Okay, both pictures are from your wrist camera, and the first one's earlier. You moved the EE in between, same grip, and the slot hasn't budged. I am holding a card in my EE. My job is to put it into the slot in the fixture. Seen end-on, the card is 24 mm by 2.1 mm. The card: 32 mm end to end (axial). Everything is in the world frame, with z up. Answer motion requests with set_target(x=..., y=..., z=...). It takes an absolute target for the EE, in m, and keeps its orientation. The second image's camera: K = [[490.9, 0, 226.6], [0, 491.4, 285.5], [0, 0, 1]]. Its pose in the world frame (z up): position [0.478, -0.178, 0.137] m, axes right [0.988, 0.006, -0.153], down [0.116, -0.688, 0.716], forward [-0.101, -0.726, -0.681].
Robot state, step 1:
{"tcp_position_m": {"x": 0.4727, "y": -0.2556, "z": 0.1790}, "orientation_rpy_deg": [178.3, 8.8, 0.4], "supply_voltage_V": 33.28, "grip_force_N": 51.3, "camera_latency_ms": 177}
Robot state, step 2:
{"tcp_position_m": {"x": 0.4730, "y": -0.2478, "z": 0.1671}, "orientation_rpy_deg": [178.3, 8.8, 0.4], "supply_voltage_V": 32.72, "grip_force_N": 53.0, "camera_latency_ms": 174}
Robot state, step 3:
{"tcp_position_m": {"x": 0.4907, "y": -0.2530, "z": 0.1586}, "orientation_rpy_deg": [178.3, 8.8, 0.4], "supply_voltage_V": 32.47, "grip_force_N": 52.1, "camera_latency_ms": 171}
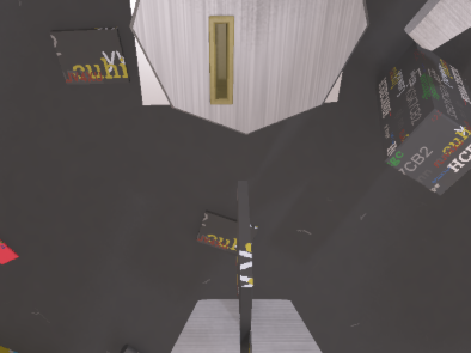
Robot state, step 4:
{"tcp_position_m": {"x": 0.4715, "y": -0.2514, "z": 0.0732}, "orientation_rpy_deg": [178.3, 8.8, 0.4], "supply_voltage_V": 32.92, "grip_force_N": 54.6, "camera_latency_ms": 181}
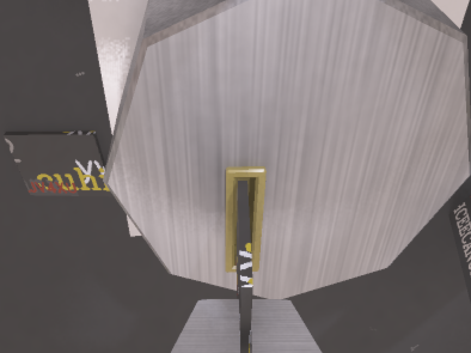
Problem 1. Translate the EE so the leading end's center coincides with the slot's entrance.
set_target(x=0.4721, y=-0.2524, z=0.0725)
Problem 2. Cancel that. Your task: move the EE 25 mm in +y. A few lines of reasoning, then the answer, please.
Now at {"x": 0.4715, "y": -0.2514, "z": 0.0732}
Move by {"x": 0.0000, "y": 0.0250, "z": 0.0000}
x: 0.4715 + 0.0000 = 0.4715
y: -0.2514 + 0.0250 = -0.2264
z: 0.0732 + 0.0000 = 0.0732
Answer: set_target(x=0.4715, y=-0.2264, z=0.0732)
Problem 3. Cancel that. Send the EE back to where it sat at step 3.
set_target(x=0.4907, y=-0.2530, z=0.1586)
